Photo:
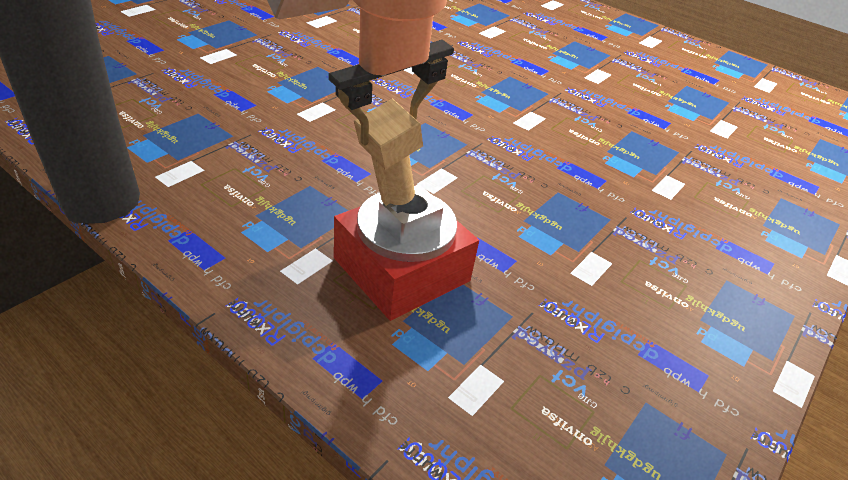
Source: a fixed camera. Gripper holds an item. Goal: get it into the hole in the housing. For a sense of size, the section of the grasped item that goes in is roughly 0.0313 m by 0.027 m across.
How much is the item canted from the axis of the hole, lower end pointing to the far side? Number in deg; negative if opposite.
15
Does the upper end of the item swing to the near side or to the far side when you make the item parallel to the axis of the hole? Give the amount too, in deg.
15° to the far side
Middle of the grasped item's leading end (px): (399, 193)
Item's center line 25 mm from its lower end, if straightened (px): (402, 170)
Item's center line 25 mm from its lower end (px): (396, 175)
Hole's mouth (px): (411, 203)
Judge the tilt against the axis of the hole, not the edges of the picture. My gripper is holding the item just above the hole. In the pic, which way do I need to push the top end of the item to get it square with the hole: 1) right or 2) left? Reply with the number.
1
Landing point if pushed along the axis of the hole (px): (399, 198)
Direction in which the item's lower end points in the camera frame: [0.09, 0.57, 0.82]
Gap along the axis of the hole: 6 mm
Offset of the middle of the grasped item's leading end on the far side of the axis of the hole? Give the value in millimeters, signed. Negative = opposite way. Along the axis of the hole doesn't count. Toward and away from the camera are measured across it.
5
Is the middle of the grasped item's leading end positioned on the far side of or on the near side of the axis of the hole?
Far side
